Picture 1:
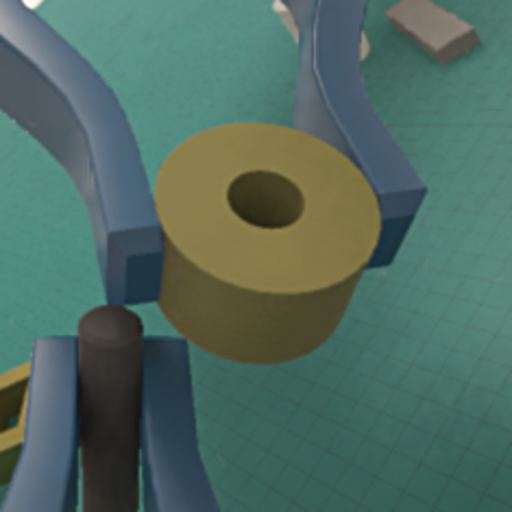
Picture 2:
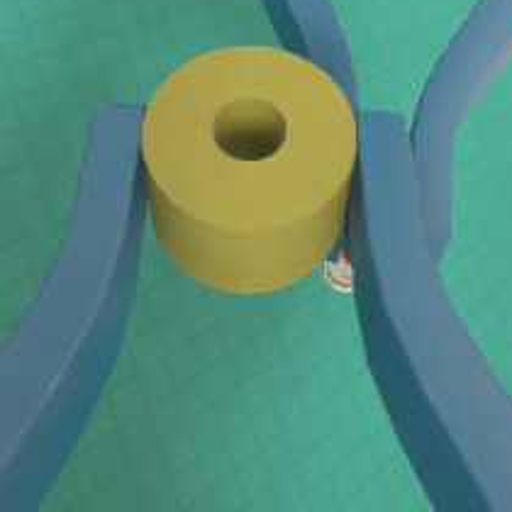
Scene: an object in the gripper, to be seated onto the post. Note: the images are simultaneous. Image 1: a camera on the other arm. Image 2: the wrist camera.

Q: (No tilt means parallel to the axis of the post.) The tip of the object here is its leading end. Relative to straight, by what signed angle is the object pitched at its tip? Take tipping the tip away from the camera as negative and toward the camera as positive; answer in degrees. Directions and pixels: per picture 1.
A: -20.5°
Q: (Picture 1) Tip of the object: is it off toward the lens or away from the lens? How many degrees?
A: Away from the lens, 20.5°
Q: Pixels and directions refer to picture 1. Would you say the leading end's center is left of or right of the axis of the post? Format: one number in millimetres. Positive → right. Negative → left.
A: 18
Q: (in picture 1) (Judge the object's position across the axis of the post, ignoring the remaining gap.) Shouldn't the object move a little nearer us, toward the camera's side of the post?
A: Yes
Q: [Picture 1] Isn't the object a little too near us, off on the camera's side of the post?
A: No
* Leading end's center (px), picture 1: (246, 275)
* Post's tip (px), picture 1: (110, 321)
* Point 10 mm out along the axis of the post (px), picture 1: (110, 256)
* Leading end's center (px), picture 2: (247, 196)
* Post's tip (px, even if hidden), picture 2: (381, 200)
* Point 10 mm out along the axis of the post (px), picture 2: (389, 186)
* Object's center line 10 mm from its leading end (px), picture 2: (248, 154)
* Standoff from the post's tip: 5 mm
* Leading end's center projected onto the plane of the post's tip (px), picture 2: (249, 202)
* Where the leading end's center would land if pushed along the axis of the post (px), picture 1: (243, 304)
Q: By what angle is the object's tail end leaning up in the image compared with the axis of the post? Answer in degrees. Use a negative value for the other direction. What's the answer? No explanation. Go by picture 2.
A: 20.3
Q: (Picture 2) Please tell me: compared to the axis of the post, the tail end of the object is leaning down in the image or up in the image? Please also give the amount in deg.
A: 20.3 degrees up
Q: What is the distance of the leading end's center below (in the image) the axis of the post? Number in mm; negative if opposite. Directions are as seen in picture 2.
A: 0
